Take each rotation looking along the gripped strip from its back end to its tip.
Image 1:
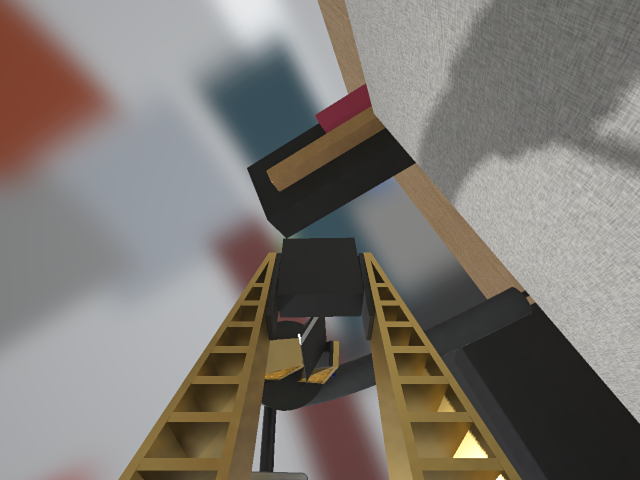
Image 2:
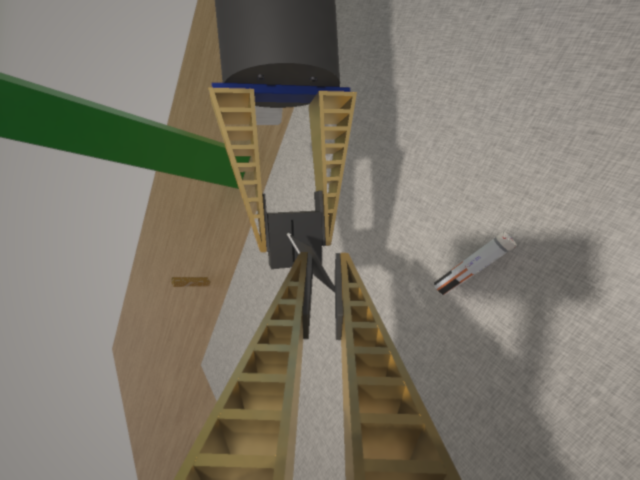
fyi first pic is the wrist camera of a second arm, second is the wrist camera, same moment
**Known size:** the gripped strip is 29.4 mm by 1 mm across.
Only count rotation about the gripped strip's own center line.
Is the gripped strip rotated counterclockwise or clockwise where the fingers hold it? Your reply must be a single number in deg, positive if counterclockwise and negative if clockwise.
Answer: +31.2
